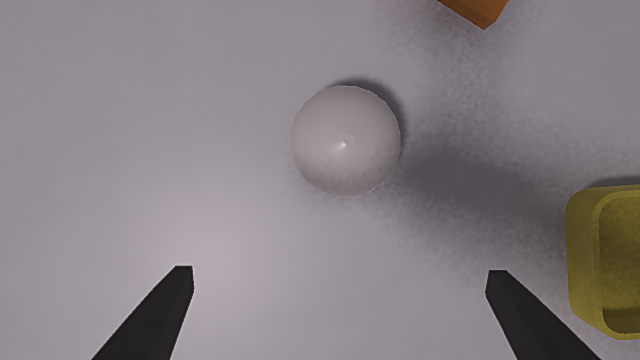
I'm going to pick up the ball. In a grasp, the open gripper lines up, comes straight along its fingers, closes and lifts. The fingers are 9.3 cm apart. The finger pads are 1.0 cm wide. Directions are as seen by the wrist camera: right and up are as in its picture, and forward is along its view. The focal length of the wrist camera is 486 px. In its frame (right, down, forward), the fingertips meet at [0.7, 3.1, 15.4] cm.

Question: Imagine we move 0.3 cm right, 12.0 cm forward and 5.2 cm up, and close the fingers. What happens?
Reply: It's held firmly, and lifts cleanly.

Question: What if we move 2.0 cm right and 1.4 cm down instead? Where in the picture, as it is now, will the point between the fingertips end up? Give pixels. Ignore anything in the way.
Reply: [404, 323]

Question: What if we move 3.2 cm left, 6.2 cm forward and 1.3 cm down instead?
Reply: [262, 280]
